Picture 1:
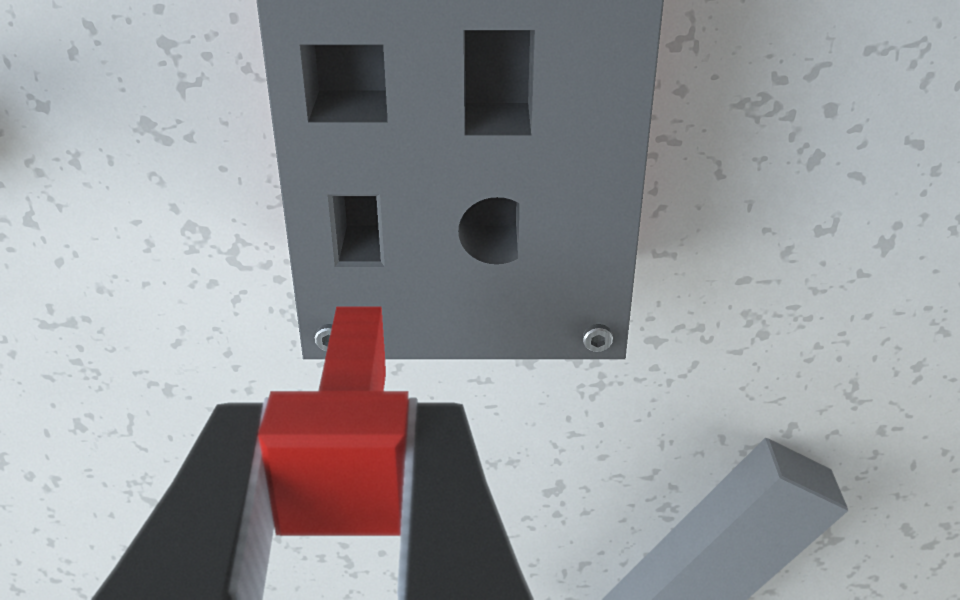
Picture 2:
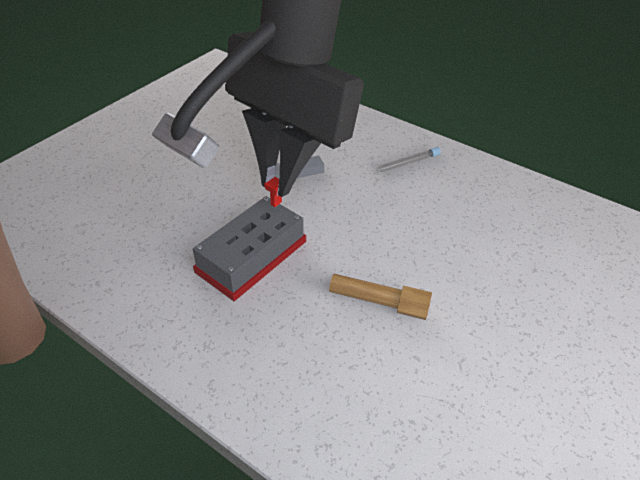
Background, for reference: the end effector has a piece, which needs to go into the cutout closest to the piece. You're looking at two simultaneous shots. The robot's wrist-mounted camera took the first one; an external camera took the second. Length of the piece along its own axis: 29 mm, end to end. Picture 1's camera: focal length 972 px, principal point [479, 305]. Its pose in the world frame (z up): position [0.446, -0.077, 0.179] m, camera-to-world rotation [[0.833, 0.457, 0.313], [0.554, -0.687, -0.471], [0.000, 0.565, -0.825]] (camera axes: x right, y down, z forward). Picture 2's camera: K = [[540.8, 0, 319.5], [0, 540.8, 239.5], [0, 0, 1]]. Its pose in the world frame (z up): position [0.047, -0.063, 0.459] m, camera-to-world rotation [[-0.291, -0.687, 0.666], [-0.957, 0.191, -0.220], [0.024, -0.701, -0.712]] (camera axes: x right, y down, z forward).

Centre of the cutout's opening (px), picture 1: [356, 231]
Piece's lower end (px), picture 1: [361, 340]
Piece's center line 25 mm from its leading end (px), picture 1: [340, 466]
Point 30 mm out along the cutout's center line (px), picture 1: [334, 339]
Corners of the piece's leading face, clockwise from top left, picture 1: [336, 306], [381, 306], [386, 373], [343, 373]
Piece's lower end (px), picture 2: [276, 203]
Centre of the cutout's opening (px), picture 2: [279, 225]
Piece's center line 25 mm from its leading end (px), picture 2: [275, 185]
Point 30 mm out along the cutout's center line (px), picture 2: [279, 205]
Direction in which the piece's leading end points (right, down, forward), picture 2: [-0.02, 0.70, 0.71]
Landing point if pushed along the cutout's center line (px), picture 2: [277, 223]
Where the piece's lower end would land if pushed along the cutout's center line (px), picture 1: [380, 231]

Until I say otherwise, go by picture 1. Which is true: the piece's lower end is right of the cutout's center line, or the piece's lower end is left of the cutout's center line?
Right

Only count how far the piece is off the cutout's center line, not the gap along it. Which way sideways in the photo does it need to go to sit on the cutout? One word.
left

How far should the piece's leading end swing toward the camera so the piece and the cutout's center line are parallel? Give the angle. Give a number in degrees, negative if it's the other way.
0

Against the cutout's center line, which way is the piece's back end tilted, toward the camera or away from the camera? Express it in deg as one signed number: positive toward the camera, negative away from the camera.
0

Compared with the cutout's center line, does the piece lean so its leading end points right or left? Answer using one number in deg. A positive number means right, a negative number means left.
0

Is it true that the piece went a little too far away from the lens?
No

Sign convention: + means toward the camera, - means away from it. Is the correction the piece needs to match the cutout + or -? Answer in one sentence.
The correction is -.

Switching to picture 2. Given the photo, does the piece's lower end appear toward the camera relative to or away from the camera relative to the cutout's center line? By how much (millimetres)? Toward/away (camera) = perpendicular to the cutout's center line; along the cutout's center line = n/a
Away, 2.7 mm

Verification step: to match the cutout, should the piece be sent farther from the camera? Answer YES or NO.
NO
